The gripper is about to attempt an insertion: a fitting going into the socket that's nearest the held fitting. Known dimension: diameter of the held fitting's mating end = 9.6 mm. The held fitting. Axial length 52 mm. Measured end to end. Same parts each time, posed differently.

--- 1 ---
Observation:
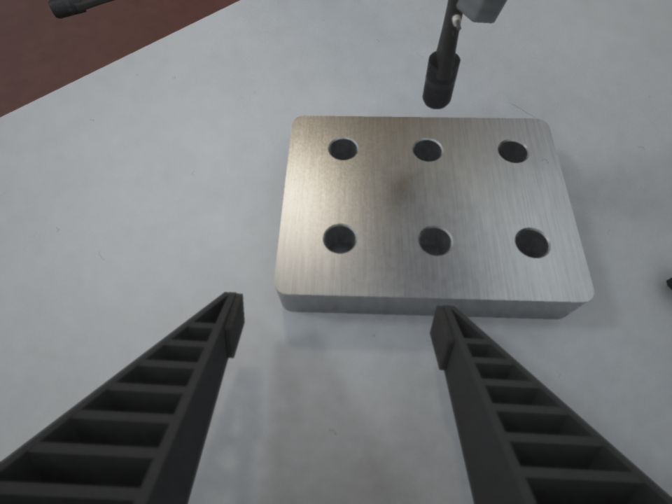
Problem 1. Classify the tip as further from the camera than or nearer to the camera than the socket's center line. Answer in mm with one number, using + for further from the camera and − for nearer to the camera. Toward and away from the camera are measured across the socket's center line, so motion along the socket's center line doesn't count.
0

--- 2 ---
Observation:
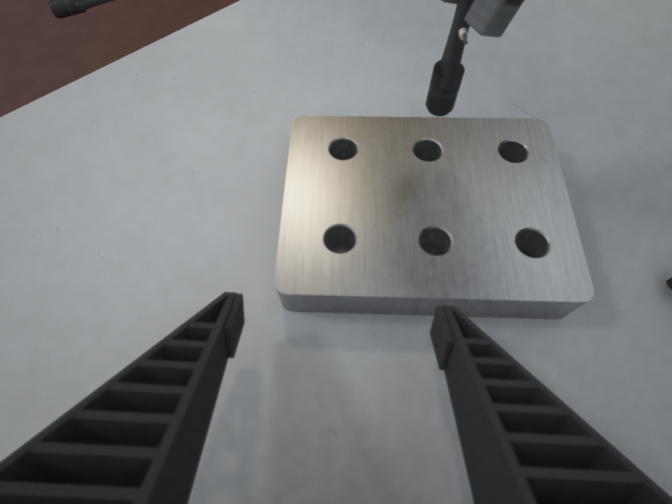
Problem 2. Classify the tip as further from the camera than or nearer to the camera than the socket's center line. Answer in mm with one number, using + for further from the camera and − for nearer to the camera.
0

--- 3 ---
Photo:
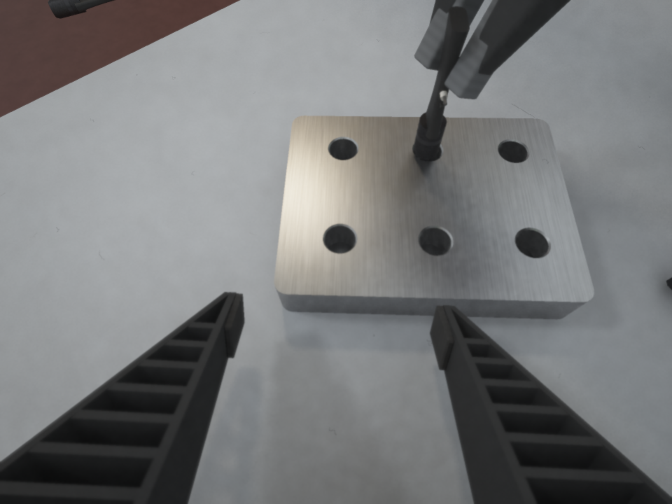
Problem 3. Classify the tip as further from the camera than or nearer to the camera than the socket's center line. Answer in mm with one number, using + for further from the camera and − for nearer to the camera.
-2

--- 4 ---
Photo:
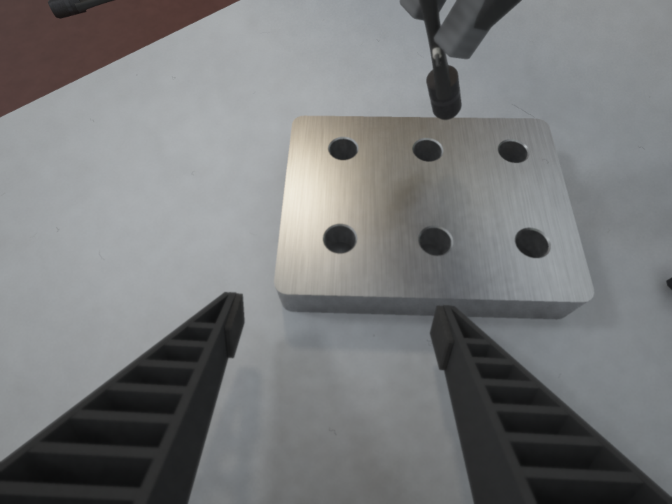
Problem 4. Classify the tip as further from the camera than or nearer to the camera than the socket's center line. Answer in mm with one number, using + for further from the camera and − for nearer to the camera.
-1

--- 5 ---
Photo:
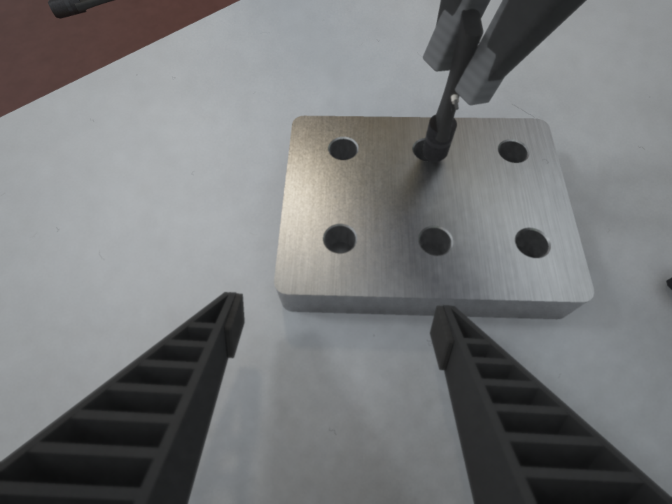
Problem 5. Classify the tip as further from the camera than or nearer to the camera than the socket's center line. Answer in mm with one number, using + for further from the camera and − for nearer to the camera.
-3

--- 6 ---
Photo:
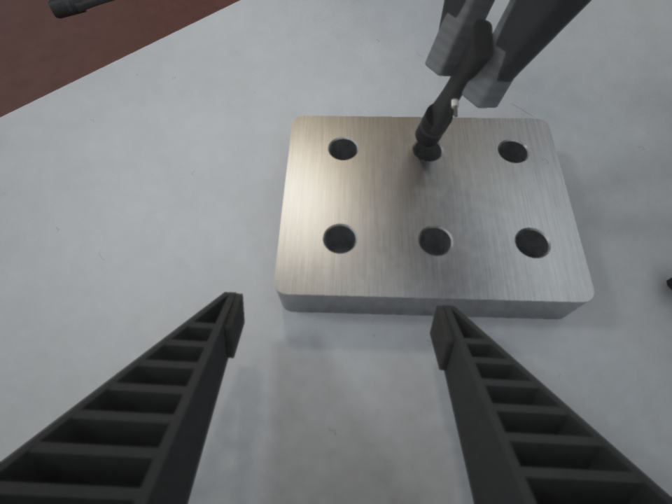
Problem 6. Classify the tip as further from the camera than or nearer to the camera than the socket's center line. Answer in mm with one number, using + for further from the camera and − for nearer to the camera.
+2

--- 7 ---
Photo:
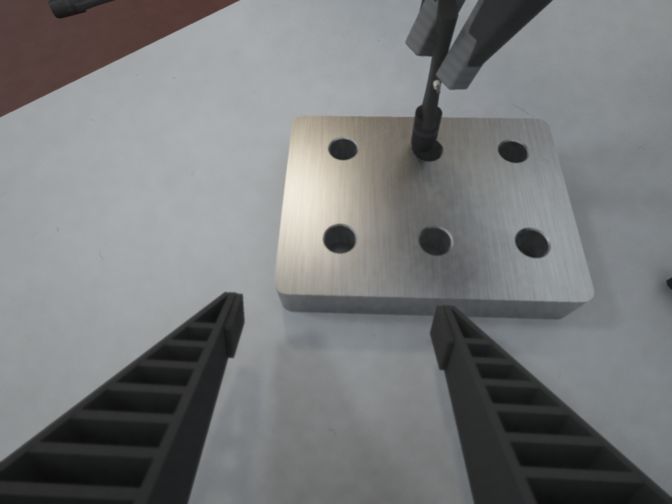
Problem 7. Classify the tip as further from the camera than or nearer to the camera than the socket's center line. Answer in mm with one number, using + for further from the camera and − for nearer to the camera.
+1

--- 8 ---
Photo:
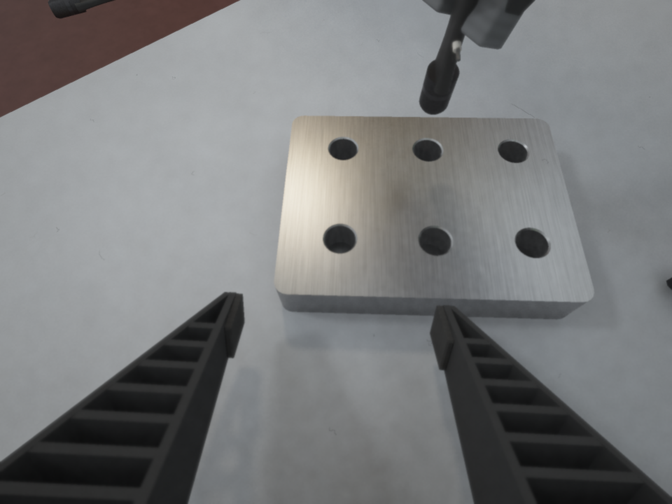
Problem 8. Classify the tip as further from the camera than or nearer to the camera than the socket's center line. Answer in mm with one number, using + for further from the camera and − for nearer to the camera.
-3
